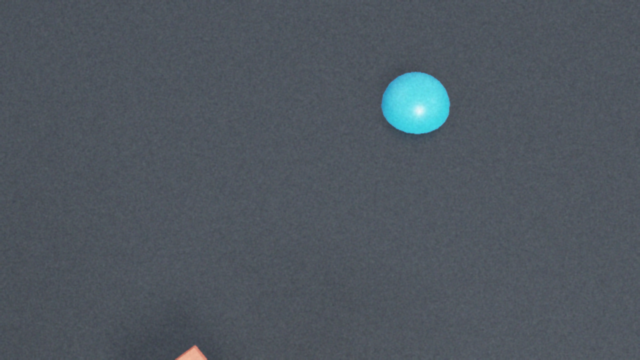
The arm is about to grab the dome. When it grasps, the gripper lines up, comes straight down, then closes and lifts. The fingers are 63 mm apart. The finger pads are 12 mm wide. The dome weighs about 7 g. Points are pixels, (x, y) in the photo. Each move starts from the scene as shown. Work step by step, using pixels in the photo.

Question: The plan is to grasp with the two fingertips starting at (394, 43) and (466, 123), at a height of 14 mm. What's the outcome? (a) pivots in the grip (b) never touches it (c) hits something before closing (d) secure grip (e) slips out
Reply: Way in: clear.
The fingers overlap it by 4 mm from their tips.
They meet a corner or a slope.
That's too steep for friction to hold.
Answer: e

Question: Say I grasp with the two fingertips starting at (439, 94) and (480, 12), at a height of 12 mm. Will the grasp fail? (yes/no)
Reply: Way in: a finger hits the dome at (425, 87).
Answer: yes
